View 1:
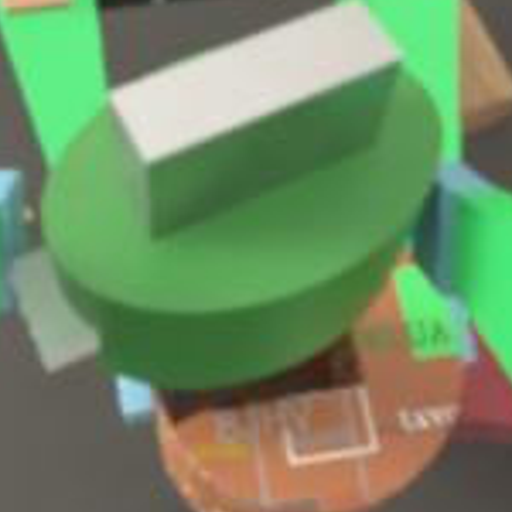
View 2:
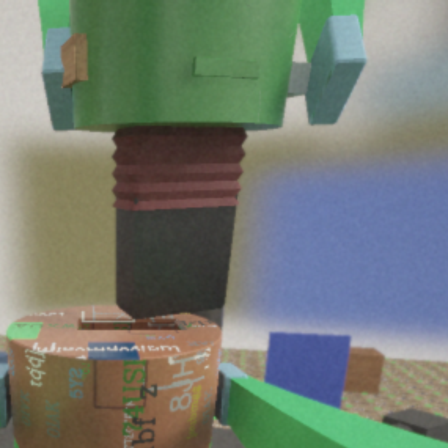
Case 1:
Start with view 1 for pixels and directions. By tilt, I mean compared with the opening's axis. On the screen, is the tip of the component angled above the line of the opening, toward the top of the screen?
No

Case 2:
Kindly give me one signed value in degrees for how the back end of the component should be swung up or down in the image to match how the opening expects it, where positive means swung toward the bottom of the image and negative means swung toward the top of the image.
+6°

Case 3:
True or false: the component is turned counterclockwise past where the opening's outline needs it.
True

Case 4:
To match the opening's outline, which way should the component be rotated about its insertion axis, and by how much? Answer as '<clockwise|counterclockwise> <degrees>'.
clockwise 18

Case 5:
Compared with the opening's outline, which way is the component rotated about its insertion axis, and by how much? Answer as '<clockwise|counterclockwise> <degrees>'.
counterclockwise 18

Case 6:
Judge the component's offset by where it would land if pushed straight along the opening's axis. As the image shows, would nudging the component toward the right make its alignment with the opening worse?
No

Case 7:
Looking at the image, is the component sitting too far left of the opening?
Yes

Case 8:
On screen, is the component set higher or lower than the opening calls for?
lower

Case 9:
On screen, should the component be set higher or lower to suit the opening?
higher

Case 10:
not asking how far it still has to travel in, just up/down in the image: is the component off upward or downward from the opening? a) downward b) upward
a

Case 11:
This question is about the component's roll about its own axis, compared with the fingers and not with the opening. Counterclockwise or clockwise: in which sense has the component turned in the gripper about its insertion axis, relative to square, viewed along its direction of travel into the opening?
Counterclockwise

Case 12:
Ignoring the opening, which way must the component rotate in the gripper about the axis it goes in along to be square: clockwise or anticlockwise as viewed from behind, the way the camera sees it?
clockwise

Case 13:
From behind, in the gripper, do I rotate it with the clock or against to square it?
with
